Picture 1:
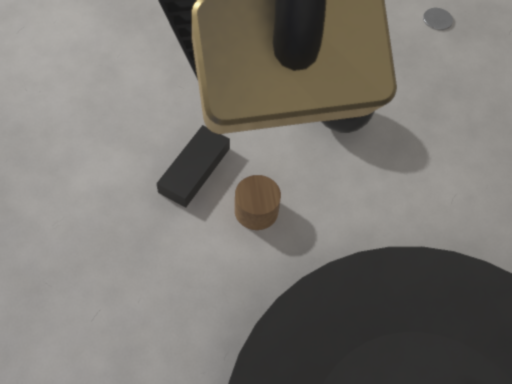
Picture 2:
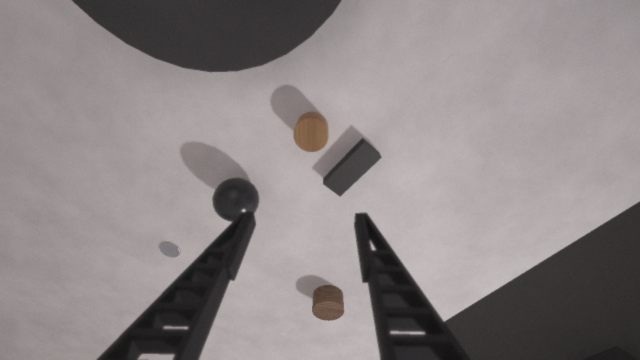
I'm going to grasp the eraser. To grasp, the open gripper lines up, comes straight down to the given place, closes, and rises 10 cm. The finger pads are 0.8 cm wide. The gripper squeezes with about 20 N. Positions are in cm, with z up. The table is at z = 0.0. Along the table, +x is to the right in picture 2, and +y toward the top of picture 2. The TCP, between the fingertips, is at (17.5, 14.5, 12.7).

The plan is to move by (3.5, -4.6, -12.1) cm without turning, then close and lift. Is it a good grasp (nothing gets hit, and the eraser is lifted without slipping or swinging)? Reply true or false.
false

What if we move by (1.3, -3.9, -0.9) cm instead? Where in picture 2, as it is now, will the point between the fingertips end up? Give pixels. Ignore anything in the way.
(329, 262)

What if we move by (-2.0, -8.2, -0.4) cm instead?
(279, 313)

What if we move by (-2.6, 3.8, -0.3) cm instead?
(239, 139)

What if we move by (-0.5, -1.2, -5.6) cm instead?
(304, 182)

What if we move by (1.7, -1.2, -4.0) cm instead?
(336, 194)

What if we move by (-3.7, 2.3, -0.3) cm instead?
(220, 171)

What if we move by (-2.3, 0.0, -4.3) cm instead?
(274, 174)

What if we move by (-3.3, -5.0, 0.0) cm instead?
(249, 287)
